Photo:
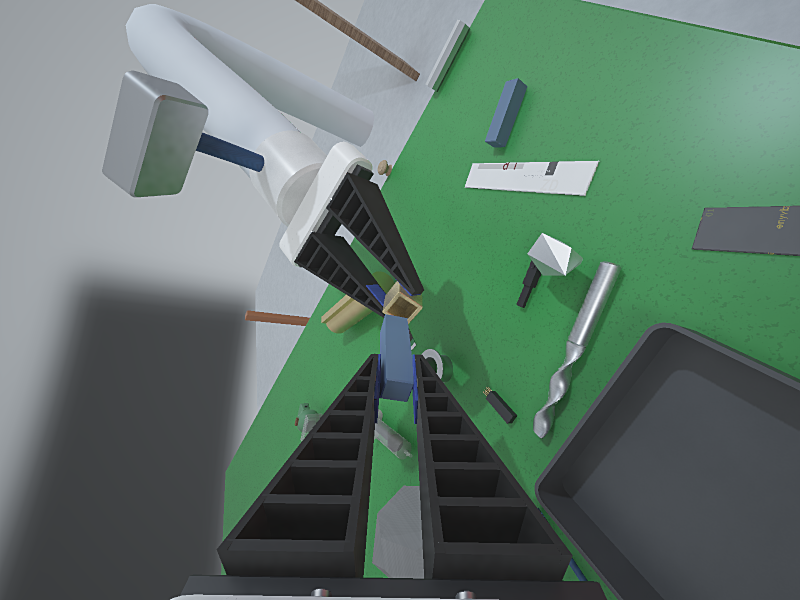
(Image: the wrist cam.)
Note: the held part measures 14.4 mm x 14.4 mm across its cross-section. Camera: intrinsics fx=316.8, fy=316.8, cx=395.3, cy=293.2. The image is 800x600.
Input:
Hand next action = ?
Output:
Tilt the held part's tail end 5° left, pivoting on its tip. Turn it 21° clockwise, as seen from its tail end. Move the held part 5.1 mm right and 3.0 mm away from the camera. Then slide it straight in.
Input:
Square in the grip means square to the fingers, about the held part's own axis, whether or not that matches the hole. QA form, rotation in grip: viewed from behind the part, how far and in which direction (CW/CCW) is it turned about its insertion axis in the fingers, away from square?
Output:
14° CW
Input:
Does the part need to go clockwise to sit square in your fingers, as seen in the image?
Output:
No
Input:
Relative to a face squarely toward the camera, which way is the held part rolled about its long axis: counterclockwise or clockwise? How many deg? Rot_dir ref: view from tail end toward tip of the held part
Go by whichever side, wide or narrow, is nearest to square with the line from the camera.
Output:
clockwise, 16°
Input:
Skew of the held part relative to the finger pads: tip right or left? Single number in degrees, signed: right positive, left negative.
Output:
-3
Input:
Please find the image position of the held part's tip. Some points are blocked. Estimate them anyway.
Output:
(393, 324)
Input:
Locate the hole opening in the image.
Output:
(402, 310)
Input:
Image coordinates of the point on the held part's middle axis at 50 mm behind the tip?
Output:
(396, 382)
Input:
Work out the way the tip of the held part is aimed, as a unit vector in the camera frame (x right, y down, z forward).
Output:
[-0.04, -0.51, 0.86]
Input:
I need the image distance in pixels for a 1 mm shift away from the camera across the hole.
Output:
1.2
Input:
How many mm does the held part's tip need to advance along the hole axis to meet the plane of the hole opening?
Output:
24.1 mm
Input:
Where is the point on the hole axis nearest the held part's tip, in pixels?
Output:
(401, 329)
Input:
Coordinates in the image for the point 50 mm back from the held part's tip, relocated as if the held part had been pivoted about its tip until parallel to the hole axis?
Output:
(387, 379)
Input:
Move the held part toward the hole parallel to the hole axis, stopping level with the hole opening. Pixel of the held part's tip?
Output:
(395, 305)
